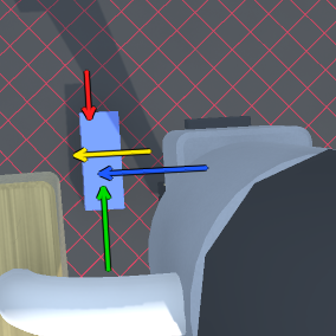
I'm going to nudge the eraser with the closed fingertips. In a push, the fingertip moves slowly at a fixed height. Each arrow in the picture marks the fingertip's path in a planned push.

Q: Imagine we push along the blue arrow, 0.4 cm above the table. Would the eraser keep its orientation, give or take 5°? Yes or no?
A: No
